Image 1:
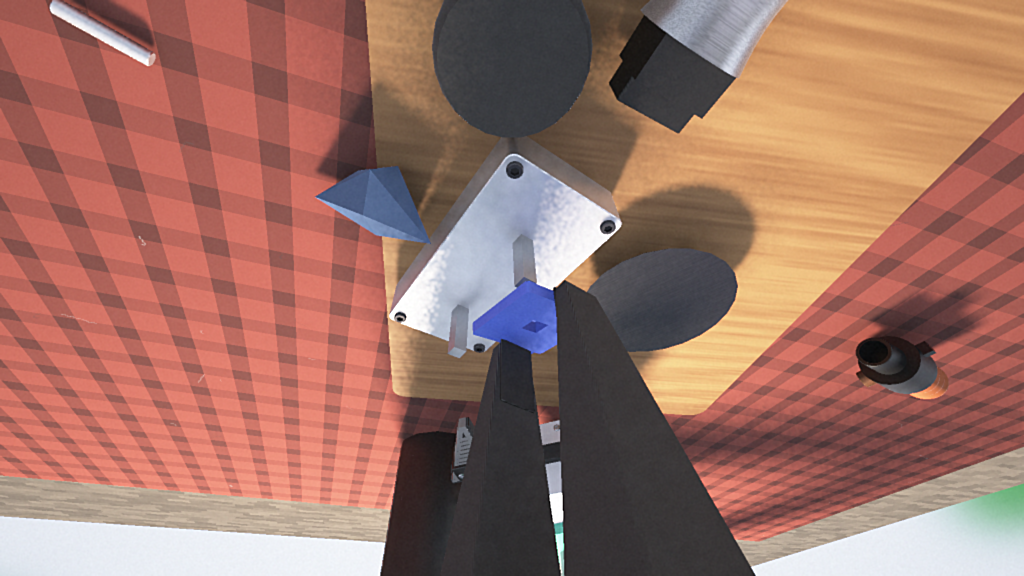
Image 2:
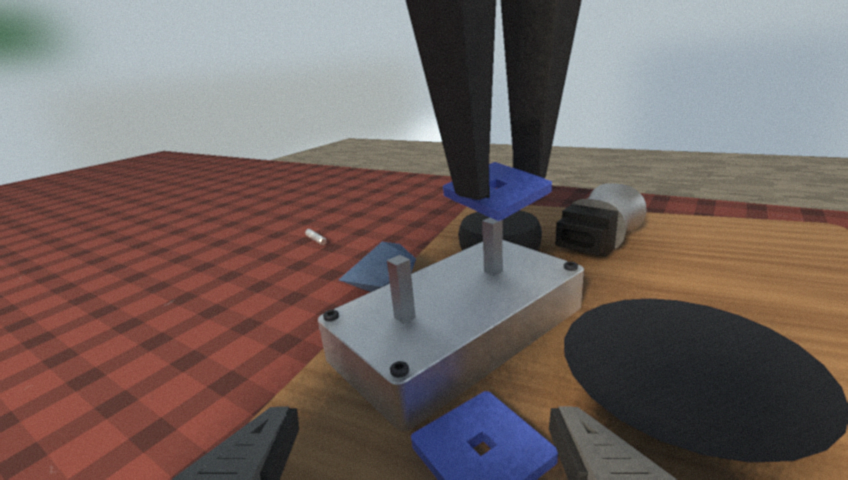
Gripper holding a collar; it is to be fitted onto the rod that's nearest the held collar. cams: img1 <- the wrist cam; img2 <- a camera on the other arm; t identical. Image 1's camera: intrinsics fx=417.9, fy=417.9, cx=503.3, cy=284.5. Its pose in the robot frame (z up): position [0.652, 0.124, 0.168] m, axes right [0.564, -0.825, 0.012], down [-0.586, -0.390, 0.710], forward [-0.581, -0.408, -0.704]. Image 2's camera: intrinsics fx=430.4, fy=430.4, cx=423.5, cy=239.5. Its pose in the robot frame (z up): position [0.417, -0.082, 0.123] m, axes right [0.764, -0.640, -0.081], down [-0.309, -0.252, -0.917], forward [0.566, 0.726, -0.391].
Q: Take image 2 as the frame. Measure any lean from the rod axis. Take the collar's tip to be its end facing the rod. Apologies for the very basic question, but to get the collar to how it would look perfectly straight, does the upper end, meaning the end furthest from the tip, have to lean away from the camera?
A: Yes
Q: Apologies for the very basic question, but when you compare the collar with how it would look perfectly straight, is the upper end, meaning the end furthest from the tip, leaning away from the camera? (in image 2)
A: No
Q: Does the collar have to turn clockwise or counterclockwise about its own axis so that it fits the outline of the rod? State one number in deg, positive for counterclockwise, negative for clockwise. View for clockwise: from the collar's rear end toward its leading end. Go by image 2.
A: +2
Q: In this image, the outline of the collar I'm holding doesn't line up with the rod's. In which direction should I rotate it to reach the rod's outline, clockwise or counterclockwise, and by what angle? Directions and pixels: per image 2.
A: Counterclockwise, 2°.
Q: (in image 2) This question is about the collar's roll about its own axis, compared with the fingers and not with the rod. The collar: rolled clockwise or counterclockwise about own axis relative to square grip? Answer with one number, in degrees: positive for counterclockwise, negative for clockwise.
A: -1
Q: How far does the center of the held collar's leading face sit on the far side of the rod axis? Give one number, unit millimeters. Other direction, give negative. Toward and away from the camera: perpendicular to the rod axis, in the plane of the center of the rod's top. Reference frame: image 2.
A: -3.0
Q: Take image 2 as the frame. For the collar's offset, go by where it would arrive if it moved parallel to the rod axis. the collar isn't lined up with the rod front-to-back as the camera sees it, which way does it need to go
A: back, away from the camera
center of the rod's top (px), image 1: [525, 284]
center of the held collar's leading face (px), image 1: [533, 315]
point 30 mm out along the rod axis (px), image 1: [529, 345]
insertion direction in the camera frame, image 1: [-0.01, -0.71, 0.70]
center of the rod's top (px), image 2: [492, 220]
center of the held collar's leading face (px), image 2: [496, 193]
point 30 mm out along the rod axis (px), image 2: [490, 157]
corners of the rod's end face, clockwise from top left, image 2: [482, 220], [491, 217], [502, 220], [492, 224]
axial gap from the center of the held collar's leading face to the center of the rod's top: 14.0 mm
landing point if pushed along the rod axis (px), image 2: [497, 222]
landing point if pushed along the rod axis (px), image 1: [531, 289]
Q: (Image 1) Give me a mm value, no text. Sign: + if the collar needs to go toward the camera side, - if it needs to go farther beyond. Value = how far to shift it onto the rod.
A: 2.9
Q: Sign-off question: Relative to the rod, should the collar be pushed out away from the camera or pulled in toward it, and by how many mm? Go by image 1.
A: In toward the camera, 2.9 mm
